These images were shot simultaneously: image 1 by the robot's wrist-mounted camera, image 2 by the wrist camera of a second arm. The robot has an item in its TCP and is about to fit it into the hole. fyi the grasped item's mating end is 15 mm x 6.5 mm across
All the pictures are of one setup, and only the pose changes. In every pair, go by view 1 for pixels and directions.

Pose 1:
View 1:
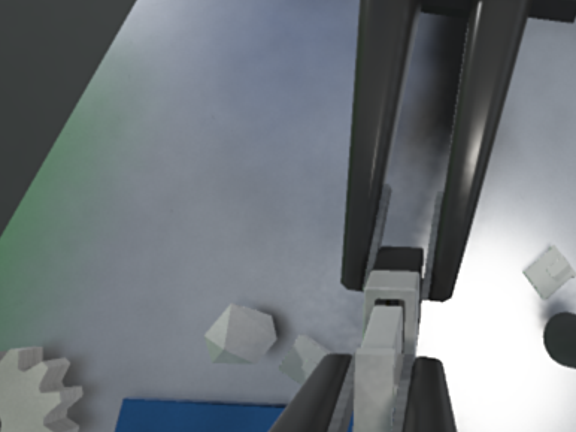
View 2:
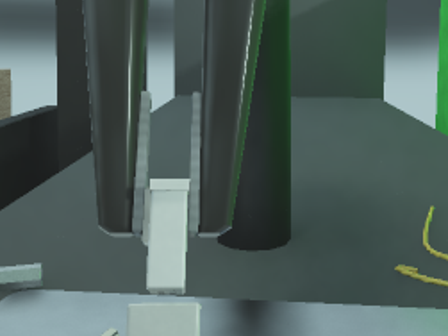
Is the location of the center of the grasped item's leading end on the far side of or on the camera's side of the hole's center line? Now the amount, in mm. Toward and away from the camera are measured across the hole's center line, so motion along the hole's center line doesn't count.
0 mm

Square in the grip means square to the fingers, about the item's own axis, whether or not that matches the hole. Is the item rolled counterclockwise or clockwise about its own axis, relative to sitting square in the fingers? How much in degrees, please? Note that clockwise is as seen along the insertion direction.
0°

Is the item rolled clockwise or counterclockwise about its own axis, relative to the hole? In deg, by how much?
0°

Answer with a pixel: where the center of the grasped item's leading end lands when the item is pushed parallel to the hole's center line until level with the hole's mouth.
x=389, y=331

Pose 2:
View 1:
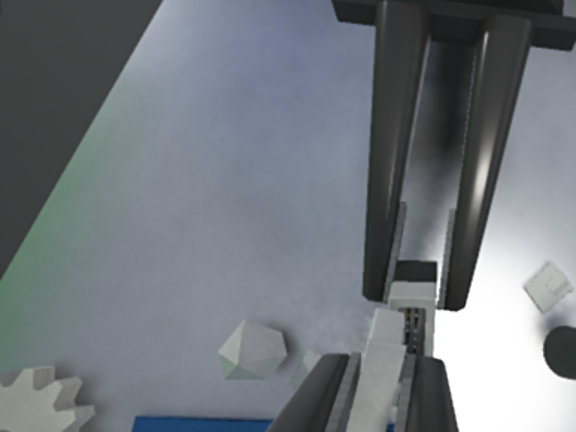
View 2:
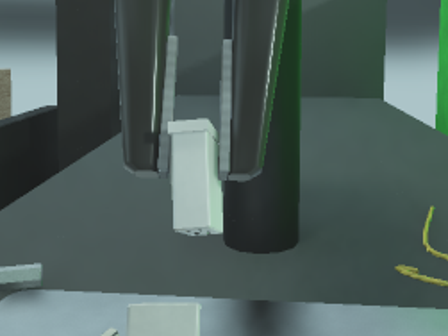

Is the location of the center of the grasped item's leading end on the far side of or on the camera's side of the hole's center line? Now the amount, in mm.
Camera's side, 5 mm

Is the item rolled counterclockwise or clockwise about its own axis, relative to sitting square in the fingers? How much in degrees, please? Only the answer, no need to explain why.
Clockwise, 12°

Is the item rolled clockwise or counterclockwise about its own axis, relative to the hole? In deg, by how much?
Clockwise, 12°

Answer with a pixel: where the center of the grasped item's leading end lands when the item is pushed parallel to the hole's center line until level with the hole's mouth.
x=388, y=315

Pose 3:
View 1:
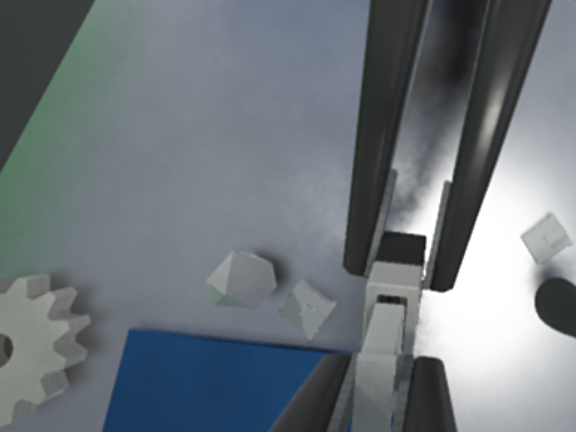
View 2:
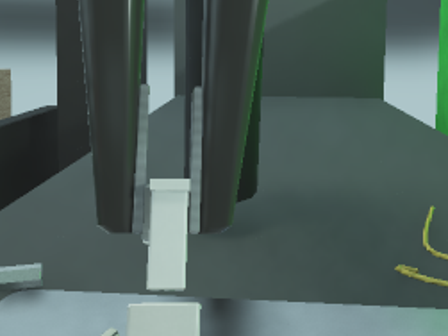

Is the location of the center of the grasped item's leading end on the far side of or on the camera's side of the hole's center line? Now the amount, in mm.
0 mm

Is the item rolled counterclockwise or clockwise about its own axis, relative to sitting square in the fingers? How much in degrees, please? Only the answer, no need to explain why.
Clockwise, 3°

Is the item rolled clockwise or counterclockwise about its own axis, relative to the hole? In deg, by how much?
Counterclockwise, 1°

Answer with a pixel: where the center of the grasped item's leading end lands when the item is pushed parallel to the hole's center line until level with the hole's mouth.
x=389, y=325

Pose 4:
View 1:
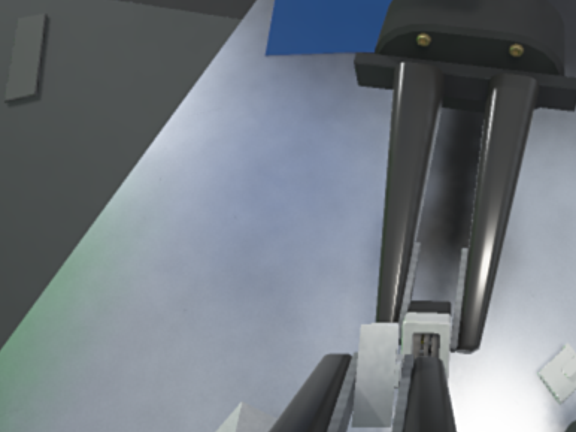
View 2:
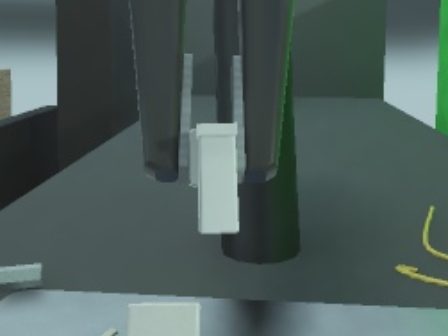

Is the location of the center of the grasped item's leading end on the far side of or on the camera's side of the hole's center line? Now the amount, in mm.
Camera's side, 3 mm

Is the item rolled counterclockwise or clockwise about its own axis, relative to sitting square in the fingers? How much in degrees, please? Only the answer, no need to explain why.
0°

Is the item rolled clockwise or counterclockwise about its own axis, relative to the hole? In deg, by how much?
0°

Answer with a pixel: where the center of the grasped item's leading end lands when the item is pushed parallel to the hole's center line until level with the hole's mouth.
x=389, y=343
